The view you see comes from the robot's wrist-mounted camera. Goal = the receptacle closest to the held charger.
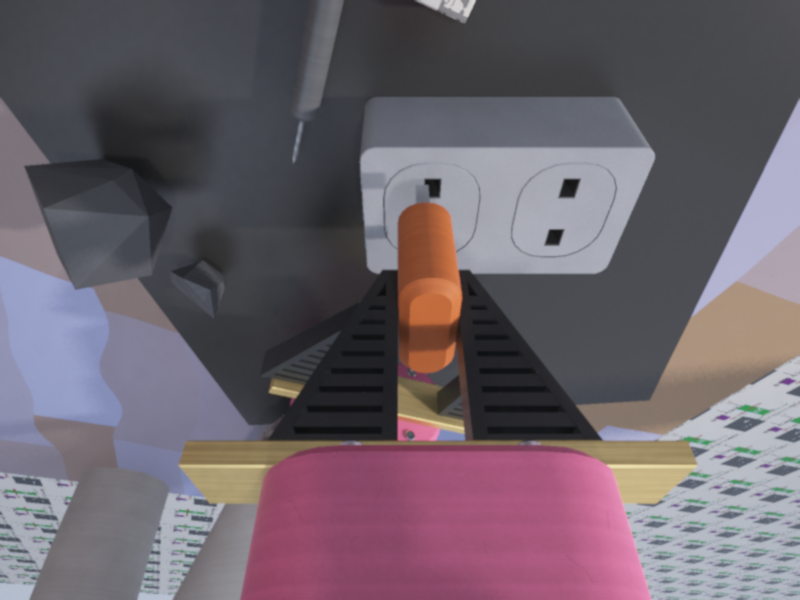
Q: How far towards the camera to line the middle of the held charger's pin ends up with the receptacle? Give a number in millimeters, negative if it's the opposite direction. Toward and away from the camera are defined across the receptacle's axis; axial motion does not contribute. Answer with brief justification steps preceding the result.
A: Tip at (420, 219), receptacle at (430, 214)
Gap along the axis ≈ 7.0 mm
Pushed straight in, it lands at (419, 206)
Its miss has a component of 8.5 px towards the camera
Scale that way ≈ 2.26 px/mm
Offset = 8.5 / 2.26 = 3.8 mm
So: -3.8
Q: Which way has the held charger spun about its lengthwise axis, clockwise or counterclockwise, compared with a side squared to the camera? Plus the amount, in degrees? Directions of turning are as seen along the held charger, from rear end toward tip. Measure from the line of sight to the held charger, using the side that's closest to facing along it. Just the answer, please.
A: Clockwise, 5°
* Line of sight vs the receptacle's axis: 38°
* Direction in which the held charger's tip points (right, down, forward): [-0.02, -0.75, 0.67]
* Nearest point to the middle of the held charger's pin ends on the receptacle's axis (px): (431, 226)
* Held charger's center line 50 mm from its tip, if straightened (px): (425, 334)
